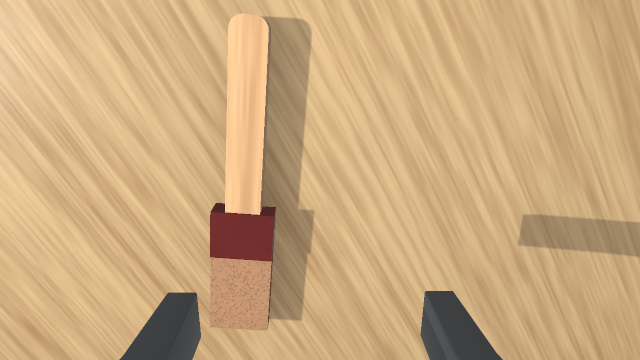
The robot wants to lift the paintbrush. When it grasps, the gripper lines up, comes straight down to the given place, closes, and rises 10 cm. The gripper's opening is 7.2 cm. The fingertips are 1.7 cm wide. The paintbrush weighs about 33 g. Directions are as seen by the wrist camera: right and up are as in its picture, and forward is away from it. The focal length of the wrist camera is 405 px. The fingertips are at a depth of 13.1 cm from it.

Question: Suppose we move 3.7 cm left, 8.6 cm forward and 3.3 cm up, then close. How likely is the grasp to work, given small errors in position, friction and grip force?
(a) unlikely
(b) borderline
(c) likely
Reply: c
